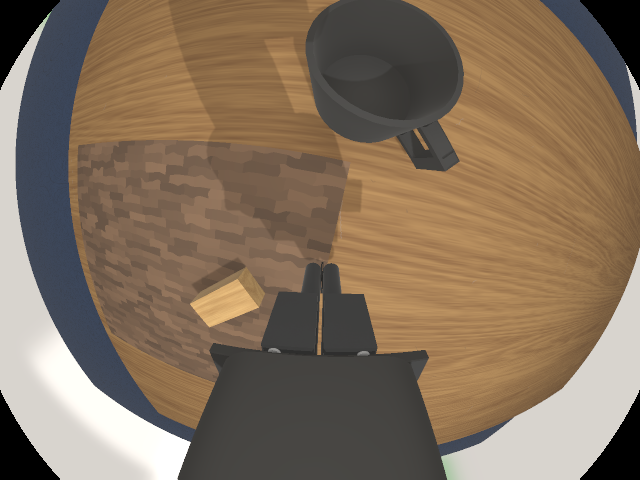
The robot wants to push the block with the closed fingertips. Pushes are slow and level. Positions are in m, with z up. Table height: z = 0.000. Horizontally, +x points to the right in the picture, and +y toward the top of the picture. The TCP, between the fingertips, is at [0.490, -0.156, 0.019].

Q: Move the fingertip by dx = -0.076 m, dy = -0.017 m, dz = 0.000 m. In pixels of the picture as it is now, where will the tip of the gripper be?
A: [235, 285]

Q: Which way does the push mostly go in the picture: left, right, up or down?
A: left

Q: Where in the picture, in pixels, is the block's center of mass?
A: [226, 299]

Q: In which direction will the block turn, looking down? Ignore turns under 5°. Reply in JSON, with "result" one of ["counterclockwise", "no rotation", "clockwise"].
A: {"result": "counterclockwise"}

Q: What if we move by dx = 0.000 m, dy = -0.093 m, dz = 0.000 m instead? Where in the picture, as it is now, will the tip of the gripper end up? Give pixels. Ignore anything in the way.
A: [321, 350]

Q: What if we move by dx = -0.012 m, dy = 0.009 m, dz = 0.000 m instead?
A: [306, 261]

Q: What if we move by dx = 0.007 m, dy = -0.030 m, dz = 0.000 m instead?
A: [329, 301]
